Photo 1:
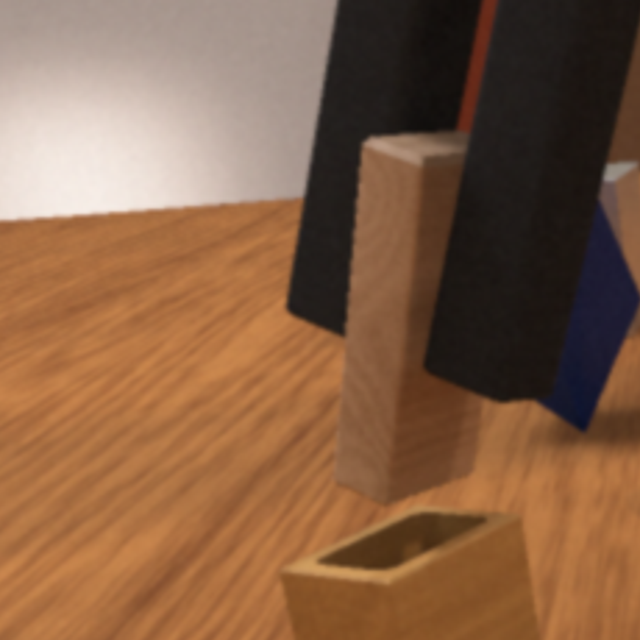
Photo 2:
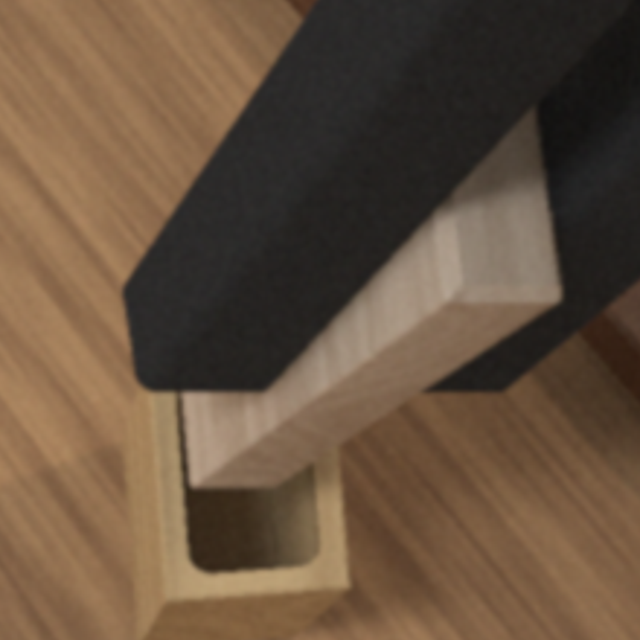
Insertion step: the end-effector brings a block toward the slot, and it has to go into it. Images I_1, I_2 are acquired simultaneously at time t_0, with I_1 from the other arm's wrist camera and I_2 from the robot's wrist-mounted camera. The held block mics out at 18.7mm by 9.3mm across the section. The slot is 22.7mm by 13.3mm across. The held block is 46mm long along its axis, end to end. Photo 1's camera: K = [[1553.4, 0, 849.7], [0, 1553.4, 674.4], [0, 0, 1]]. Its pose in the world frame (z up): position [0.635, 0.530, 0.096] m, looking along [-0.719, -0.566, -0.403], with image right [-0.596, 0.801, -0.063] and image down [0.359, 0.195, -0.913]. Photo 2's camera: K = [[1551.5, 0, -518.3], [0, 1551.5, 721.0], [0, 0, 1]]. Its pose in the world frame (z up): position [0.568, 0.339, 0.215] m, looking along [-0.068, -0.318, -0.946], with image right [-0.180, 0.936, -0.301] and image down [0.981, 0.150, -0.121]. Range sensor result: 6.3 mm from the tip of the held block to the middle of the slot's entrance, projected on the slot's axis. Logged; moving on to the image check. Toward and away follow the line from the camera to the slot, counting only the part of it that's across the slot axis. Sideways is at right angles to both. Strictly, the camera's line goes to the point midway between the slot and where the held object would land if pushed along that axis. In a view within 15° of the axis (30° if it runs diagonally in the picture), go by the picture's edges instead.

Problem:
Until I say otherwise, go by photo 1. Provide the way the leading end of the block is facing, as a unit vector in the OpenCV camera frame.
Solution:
[-0.24, 0.85, 0.47]
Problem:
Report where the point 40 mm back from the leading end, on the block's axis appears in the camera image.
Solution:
(437, 190)
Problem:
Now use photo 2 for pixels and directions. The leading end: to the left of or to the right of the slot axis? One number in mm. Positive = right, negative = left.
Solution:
-5.3
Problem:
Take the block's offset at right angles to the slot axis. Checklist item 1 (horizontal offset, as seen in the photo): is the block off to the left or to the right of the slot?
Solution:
Left
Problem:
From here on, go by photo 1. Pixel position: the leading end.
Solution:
(404, 481)
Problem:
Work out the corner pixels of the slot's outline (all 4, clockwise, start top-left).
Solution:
(307, 563), (419, 510), (494, 517), (387, 572)
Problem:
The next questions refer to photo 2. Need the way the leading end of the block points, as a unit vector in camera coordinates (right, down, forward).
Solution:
[0.00, 0.18, 0.98]
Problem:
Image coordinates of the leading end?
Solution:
(222, 407)
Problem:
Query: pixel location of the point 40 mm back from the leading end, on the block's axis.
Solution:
(451, 222)
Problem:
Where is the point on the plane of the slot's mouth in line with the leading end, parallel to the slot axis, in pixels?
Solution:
(213, 425)
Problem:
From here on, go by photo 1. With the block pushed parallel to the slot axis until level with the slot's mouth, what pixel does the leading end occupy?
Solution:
(413, 525)
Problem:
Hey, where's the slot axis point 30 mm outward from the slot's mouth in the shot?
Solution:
(361, 316)
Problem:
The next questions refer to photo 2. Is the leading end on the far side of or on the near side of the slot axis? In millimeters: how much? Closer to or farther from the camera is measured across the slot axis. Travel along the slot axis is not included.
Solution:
Far side, 3.3 mm
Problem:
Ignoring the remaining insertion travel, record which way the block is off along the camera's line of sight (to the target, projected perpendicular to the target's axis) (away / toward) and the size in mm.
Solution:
Away, 3.3 mm
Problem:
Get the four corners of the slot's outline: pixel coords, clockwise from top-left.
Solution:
(173, 379), (304, 364), (322, 565), (189, 576)
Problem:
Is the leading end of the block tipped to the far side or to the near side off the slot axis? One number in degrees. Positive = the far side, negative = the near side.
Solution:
-12
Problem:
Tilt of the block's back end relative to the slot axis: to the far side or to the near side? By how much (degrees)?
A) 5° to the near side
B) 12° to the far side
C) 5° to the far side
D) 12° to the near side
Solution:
B
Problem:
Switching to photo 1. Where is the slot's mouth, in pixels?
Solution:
(404, 539)
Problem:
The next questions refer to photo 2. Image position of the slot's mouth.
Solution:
(246, 470)
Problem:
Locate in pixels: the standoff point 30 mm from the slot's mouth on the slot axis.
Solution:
(300, 381)
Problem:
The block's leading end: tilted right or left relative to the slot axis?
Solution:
Left
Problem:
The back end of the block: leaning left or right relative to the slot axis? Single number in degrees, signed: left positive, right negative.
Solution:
-14
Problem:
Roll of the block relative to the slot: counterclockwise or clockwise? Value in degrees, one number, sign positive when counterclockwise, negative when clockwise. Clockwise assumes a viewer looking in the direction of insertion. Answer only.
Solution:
-1
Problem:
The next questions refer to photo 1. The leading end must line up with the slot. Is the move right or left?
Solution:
Left
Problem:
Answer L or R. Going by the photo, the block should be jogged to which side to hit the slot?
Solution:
L
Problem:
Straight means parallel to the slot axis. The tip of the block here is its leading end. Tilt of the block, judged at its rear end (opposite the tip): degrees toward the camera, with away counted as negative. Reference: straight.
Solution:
10°
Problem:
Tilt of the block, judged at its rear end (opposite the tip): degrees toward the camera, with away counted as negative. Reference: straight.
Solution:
10°
